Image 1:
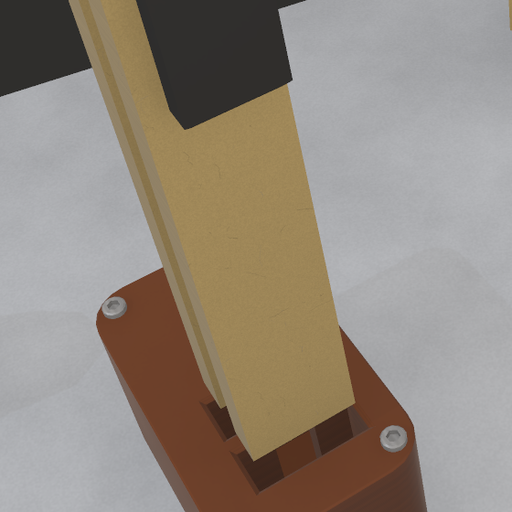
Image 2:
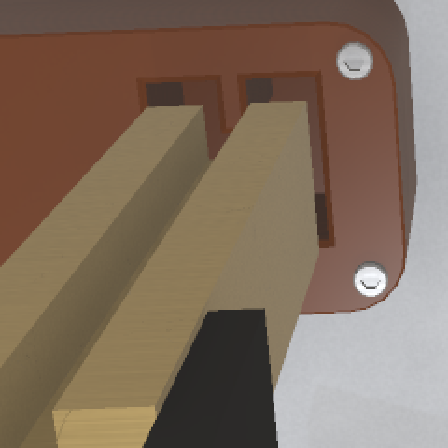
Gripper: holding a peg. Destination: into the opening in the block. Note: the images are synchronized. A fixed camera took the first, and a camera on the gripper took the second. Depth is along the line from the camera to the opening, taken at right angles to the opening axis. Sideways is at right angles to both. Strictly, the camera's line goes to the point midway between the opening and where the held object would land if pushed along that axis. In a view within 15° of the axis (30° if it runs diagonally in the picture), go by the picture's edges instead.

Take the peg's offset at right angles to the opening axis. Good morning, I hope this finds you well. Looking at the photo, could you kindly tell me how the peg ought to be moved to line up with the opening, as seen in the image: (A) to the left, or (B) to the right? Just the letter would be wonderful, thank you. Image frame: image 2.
A
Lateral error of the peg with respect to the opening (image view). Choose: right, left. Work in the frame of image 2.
Right
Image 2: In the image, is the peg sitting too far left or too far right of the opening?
Right
